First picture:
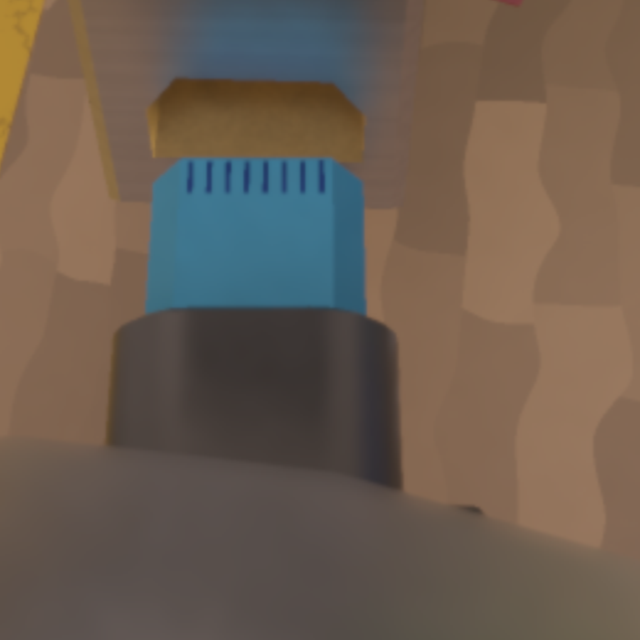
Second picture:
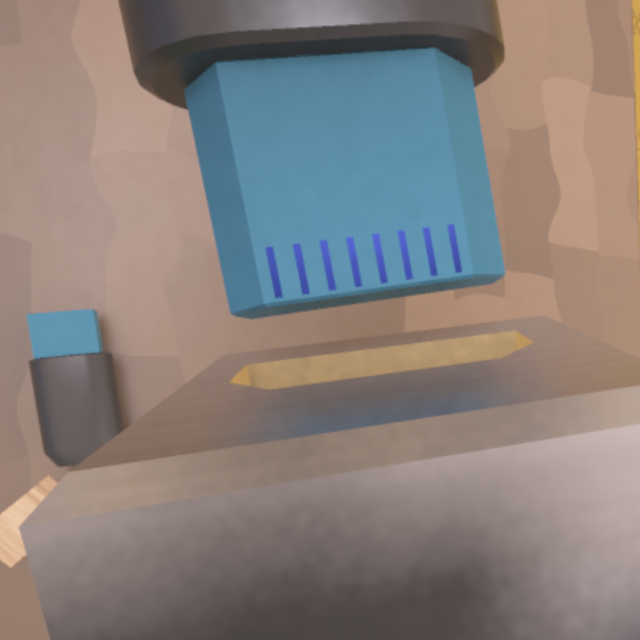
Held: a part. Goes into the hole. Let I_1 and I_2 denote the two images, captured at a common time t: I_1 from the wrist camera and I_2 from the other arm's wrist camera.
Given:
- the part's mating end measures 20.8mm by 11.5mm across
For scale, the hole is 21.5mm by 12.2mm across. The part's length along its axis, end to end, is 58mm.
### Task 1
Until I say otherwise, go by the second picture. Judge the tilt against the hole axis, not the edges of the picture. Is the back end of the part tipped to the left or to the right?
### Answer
left
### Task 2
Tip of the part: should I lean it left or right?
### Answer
Left.
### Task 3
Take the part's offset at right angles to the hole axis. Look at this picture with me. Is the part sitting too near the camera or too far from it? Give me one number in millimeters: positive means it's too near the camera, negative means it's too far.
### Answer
-4.9 mm
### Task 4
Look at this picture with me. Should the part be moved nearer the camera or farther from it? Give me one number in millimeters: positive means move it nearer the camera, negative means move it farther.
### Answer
+4.9 mm
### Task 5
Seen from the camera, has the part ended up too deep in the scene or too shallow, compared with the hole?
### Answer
Too deep
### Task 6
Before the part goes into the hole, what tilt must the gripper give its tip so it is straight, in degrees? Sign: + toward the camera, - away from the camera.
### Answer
-8°
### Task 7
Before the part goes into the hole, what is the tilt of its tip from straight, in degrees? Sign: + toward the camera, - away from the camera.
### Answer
+8°
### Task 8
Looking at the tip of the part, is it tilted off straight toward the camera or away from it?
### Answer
Toward
